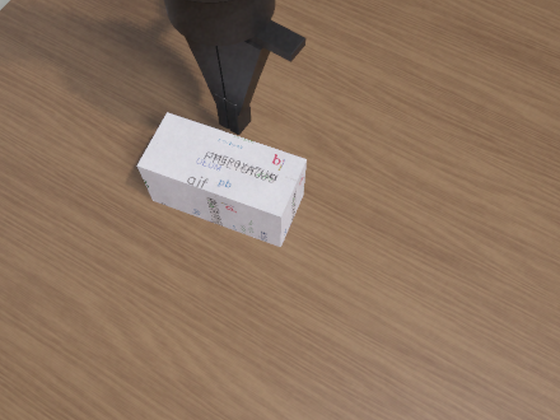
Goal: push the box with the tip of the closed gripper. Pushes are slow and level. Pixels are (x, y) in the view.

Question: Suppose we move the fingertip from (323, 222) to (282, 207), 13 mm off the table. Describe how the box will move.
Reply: It slides along with almost no turn.
